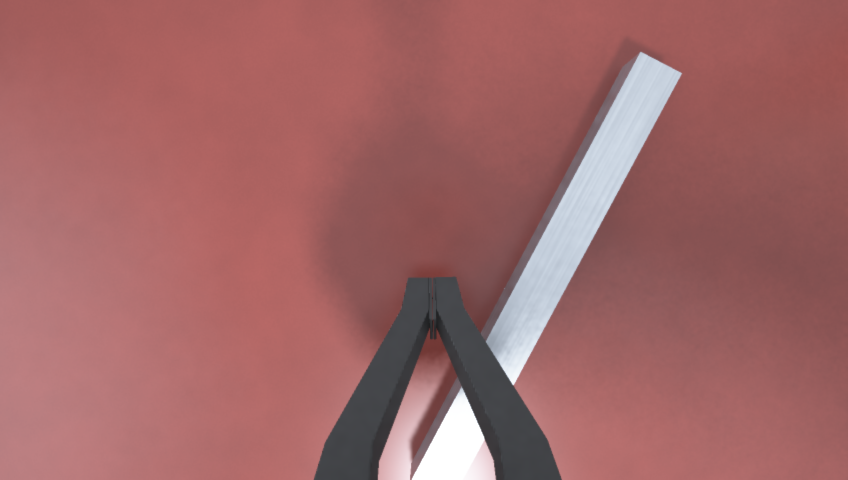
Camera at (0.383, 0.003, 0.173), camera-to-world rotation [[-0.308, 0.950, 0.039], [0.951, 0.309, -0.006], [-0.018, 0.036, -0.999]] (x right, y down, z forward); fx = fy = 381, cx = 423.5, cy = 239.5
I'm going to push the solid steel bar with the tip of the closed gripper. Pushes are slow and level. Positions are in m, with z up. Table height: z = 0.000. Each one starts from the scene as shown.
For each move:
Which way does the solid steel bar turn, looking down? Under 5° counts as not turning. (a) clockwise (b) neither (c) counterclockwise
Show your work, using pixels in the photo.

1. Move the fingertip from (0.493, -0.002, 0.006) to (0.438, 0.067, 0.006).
Center of mass: (537, 281)
Path: (345, 456) to (530, 389)
Looking along the push, its line passes 0.044 m right of the center of mass.
Pushing on the right turns it counterclockwise.
Answer: c

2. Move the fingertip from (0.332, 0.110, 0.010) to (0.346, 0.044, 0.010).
Center of mass: (537, 281)
Path: (709, 190) to (549, 173)
Looking along the push, its line passes 0.047 m right of the center of mass.
Pushing on the right turns it counterclockwise.
Answer: c

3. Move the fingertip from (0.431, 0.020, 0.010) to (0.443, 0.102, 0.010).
Center of mass: (537, 281)
Path: (434, 346) to (605, 430)
Looking along the push, its line passes 0.045 m right of the center of mass.
Pushing on the right turns it counterclockwise.
Answer: c
